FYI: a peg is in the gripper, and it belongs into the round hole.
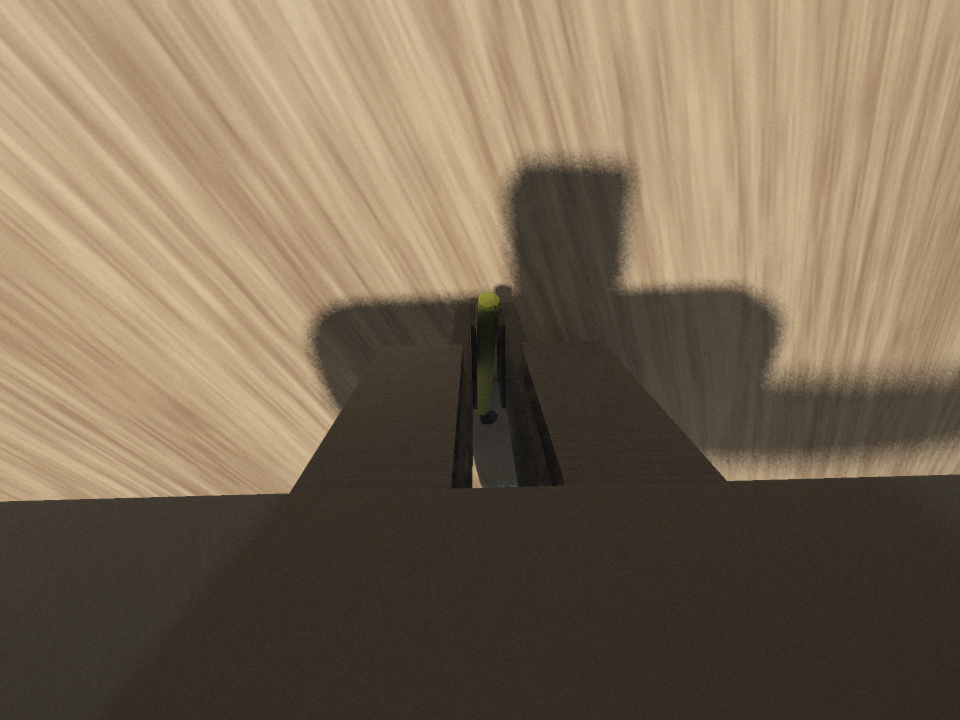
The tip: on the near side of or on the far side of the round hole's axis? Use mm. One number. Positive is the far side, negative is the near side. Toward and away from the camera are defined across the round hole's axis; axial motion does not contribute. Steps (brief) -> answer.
Tip at (481, 408), round hole at (488, 416)
Gap along the axis ≈ 8.0 mm
Pushed straight in, it lands at (486, 421)
Its miss has a component of 4.2 px to the near side
Scale that way ≈ 2.14 px/mm
Offset = 4.2 / 2.14 = 2.0 mm
=> -2.0
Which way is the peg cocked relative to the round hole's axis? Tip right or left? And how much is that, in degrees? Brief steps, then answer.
Tip at (481, 408)
50 mm back along its center line: (488, 308)
If it were straight, that would be at (439, 297)
The difference has a component of 41.1 px right
At about 3.61 px/mm, that's 41.1 / 3.61 = 11.4 mm
Its back end leans asin(11.4 / 50) = 13° that way, so its tip points left
=> 13° left
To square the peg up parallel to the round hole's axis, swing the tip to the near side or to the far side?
Near side
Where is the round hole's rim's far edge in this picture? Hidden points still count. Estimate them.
(486, 410)
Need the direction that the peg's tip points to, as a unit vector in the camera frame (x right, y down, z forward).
[-0.03, 0.61, 0.79]
